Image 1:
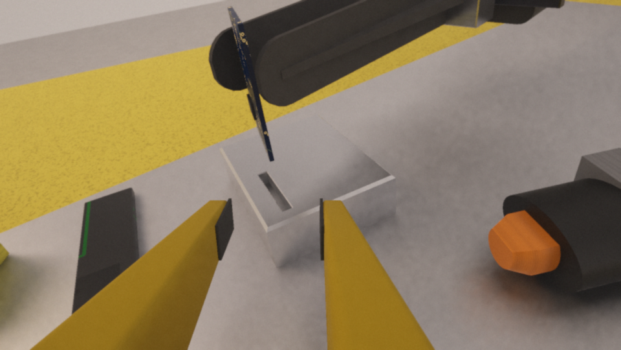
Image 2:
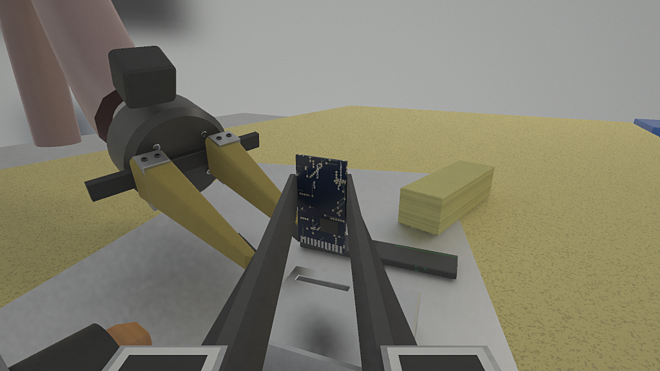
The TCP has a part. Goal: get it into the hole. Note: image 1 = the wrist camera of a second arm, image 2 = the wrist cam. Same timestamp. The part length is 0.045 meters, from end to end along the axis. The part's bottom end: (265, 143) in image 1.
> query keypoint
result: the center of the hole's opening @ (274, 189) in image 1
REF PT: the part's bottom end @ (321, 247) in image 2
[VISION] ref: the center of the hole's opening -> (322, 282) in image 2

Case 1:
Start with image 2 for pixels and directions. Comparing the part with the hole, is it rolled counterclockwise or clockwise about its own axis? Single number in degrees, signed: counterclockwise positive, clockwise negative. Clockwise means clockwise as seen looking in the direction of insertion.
-9
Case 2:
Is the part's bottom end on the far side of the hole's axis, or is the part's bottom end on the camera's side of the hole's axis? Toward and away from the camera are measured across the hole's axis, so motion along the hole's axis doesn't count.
Camera's side
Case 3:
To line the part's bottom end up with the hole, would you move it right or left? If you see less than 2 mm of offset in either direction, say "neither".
neither
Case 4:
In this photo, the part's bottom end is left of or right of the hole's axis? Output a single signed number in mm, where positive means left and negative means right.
0
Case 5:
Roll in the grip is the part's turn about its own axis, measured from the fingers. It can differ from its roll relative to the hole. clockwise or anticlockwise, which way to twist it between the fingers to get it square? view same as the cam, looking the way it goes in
anticlockwise
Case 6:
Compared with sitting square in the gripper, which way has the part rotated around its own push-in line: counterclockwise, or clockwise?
It has rotated clockwise, by 29 degrees.
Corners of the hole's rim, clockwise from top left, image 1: (258, 174), (266, 171), (292, 207), (282, 211)
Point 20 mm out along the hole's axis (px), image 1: (263, 147)
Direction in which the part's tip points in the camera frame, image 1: [0.13, 0.80, 0.58]
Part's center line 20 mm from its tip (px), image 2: (321, 209)
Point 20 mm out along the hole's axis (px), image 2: (322, 248)
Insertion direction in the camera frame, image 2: [0.00, 0.94, 0.33]
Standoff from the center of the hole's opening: 21 mm
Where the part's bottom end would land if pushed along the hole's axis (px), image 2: (321, 283)
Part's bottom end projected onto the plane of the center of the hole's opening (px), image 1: (276, 188)
